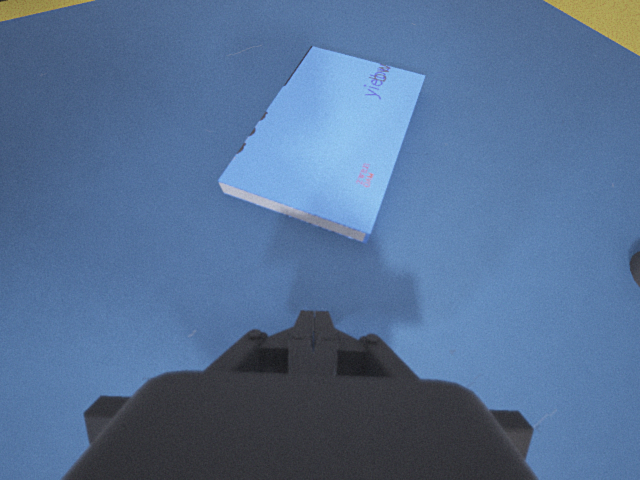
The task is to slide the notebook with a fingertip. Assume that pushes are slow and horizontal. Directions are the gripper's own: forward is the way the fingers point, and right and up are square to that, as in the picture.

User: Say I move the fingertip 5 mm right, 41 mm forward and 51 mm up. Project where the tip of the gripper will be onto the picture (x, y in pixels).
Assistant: (328, 197)

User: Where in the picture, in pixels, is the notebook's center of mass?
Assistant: (334, 128)

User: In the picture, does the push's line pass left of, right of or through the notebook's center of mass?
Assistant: Through it

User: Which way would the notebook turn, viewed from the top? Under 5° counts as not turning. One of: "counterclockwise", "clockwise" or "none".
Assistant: none
